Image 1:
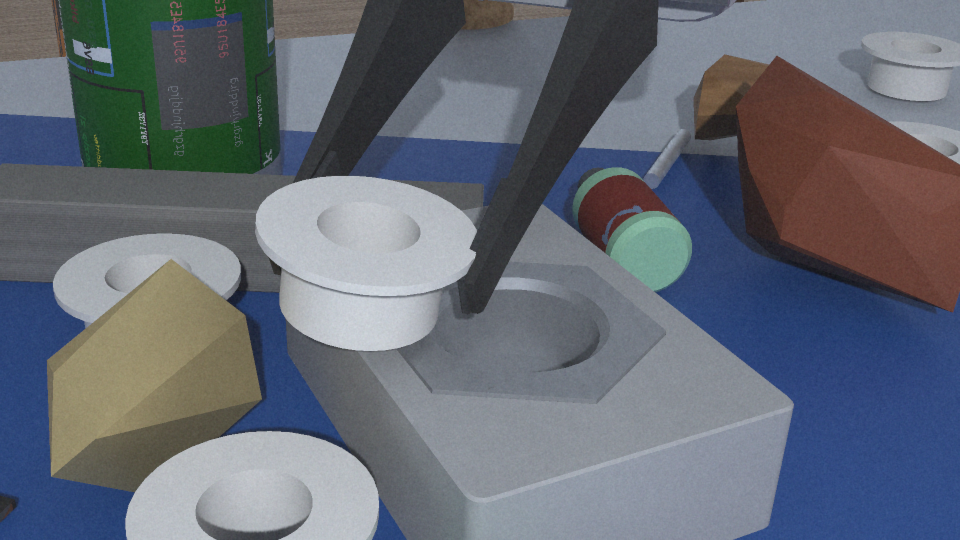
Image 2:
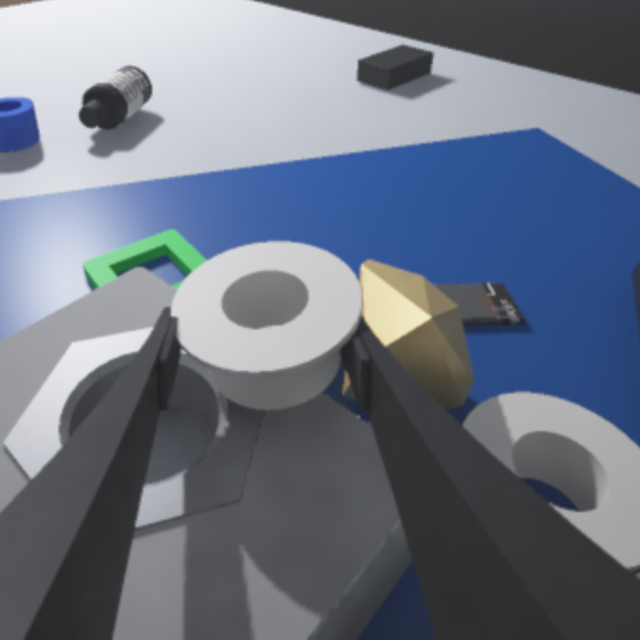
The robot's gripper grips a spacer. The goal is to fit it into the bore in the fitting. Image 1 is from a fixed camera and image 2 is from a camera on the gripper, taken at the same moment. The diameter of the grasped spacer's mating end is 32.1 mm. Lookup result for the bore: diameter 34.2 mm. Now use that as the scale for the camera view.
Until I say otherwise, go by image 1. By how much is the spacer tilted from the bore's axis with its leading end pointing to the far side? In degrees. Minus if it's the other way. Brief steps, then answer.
Leading end at (359, 304)
10 mm back along its center line: (364, 262)
If it were straight, that would be at (358, 260)
The difference has a component of 1.0 px to the near side
At about 2.38 px/mm, that's 1.0 / 2.38 = 0.4 mm
Its upper end leans asin(0.4 / 10) = 2° that way, so its leading end points to the far side
Final answer: 2
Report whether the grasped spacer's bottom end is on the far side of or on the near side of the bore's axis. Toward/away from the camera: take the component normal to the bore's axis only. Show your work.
Image 1: leading end at (359, 304), bore at (517, 321)
Image 2: leading end at (273, 355), bore at (144, 410)
Let g be the gap along the axis, d the offset away from image 1's camera, and s the offset to the right in image 1
s ≈ -32.4 mm
In image 1 it looks 1.4 mm out along the axis: 0.86 g + 0.51 d + 0.04 s = 1.4
In image 2 it looks 6.3 mm out along the axis: 0.65 g - 0.76 d - 0.07 s = 6.3
Solving: g = 4.2 mm, d = -1.7 mm
Final answer: near side
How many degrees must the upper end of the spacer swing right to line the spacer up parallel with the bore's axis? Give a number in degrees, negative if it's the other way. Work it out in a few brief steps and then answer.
Leading end at (359, 304)
10 mm back along its center line: (364, 262)
If it were straight, that would be at (358, 260)
The difference has a component of 6.1 px right
At about 5.07 px/mm, that's 6.1 / 5.07 = 1.2 mm
Its upper end leans asin(1.2 / 10) = 7° that way, so its leading end points left
Final answer: -7
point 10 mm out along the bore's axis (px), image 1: (520, 279)
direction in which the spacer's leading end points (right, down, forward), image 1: [-0.16, 0.85, 0.50]
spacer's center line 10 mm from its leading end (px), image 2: (269, 324)
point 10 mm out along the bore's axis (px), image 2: (140, 379)
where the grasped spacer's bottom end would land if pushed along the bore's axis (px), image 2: (273, 367)
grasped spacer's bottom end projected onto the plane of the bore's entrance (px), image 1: (359, 322)
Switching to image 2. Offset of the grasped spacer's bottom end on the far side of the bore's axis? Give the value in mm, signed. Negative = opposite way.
9.9
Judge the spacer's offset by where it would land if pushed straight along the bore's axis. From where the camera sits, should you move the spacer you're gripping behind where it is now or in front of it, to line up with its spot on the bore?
In front
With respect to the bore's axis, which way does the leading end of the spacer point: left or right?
right
